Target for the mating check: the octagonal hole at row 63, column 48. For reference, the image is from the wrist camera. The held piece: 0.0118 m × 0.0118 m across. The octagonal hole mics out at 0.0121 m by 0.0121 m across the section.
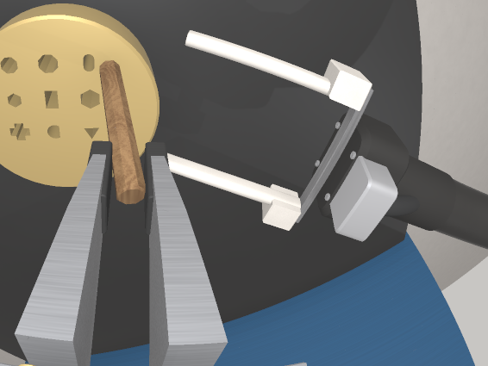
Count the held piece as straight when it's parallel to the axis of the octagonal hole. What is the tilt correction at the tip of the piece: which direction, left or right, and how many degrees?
Right, 8.0°

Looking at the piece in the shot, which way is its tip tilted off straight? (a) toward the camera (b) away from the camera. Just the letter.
a

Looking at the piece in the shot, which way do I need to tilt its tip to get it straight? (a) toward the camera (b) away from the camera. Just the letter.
b

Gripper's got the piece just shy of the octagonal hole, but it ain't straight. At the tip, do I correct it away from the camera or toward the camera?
Away

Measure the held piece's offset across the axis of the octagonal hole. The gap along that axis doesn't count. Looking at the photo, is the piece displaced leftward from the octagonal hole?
No

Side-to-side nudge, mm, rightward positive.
-36.7 mm
